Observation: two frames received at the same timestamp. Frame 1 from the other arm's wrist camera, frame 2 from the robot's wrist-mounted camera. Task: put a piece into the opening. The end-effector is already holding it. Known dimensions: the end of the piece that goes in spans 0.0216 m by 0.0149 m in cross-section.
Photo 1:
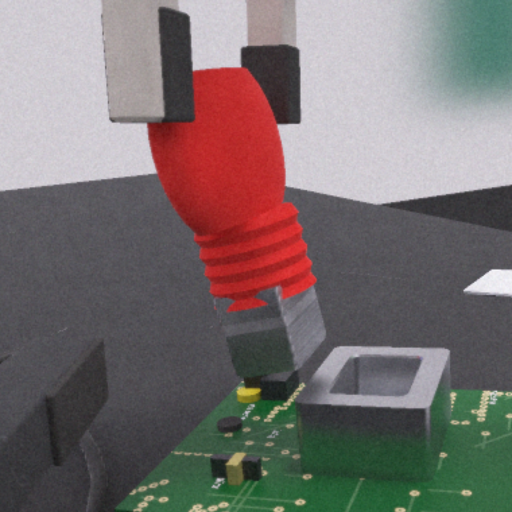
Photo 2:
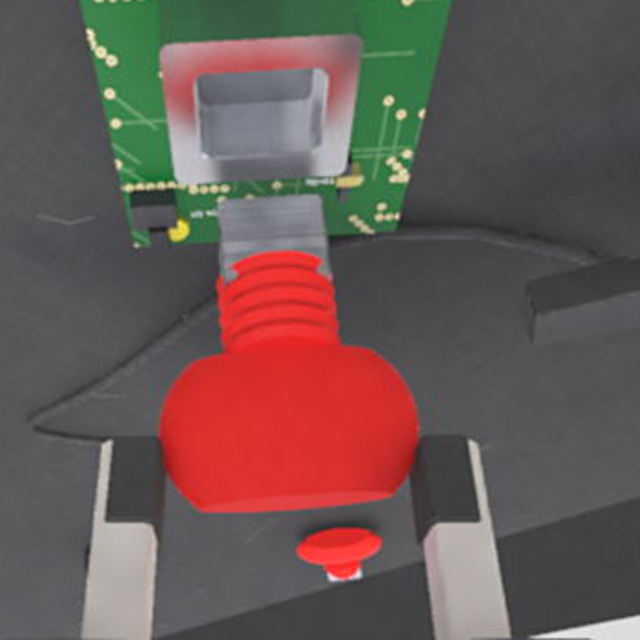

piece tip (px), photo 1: [284, 356]
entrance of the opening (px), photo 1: [377, 373]
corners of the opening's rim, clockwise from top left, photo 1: [353, 354], [422, 356], [404, 395], [326, 392]
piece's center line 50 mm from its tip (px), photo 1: [220, 134]
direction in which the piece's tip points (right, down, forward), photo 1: [0.25, 0.93, 0.26]
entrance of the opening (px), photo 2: [260, 116]
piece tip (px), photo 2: [268, 219]
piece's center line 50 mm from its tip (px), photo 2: [290, 442]
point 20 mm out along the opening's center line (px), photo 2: [269, 195]
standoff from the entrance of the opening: 3.9 mm
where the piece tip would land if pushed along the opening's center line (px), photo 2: [266, 206]
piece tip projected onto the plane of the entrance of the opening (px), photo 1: [285, 372]
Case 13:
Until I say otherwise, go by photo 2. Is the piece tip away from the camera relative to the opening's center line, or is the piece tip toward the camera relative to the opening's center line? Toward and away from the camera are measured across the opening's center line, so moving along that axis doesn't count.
away
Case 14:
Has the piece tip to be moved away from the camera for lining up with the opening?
no
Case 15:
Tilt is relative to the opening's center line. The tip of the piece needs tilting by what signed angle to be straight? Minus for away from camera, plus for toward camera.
-10°
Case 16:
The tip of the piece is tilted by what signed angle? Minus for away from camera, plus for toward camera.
+10°
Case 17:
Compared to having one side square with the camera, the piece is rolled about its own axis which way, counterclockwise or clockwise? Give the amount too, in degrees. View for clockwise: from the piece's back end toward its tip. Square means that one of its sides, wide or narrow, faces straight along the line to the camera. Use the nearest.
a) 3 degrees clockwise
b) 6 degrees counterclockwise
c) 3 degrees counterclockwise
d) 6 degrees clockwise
d
